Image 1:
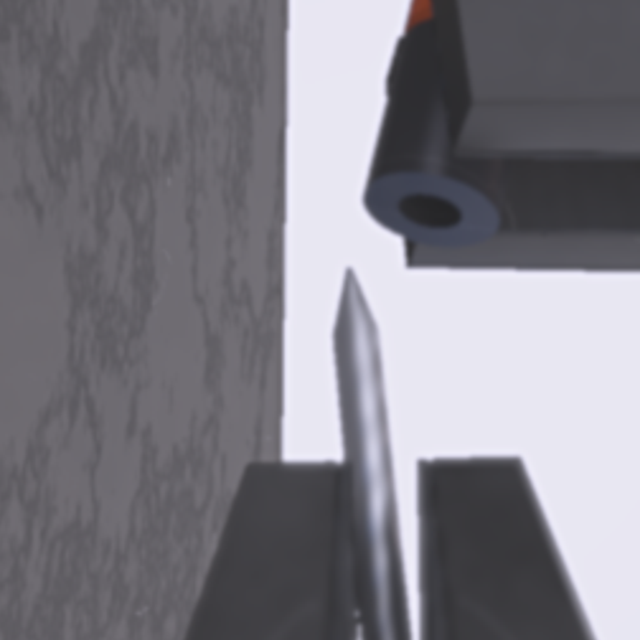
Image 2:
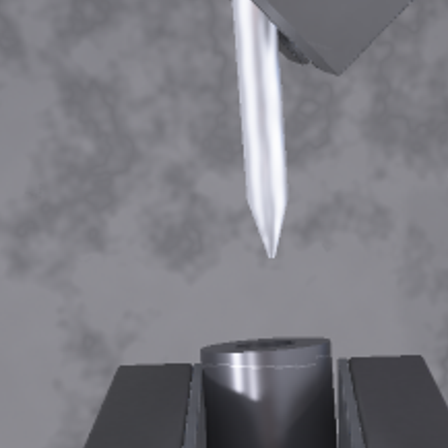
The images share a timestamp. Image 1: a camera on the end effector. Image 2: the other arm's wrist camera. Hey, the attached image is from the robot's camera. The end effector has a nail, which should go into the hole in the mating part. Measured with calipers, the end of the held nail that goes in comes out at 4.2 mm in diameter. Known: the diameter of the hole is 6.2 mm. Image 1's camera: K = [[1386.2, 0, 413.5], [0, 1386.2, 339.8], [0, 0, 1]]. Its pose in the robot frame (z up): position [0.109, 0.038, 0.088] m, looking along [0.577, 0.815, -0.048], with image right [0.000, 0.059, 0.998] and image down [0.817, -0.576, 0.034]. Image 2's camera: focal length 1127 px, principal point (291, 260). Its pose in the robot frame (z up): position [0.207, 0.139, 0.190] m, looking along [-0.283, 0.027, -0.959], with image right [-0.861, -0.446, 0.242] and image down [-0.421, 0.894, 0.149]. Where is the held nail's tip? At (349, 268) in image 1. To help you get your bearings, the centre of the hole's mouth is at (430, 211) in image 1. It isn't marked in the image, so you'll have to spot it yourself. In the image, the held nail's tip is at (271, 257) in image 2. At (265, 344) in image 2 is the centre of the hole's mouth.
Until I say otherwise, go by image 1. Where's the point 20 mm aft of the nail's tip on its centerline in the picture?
(370, 483)

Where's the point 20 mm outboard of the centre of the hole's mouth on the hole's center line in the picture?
(387, 406)

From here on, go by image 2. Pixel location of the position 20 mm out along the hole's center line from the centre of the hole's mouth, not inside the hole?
(251, 143)

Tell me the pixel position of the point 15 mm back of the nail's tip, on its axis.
(262, 116)

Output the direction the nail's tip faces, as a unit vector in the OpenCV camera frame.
[0.06, 0.94, 0.33]

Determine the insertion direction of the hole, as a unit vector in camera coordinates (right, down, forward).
[0.07, 1.00, 0.02]

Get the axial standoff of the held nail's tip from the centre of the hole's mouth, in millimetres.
8.5

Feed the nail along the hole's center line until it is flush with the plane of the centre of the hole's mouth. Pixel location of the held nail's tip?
(277, 338)

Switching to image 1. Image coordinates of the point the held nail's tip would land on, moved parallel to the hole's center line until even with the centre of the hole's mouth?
(368, 188)

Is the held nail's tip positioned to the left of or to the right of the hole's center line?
Left

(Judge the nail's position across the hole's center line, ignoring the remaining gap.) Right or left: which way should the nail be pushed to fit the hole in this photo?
It should be pushed to the right.

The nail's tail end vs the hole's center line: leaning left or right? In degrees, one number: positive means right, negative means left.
17.6

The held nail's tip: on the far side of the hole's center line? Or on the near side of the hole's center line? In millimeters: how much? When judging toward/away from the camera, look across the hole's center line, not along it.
1.6 mm to the near side

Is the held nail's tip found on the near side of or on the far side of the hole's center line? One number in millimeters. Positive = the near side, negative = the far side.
1.6

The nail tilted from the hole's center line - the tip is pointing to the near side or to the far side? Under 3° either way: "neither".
neither
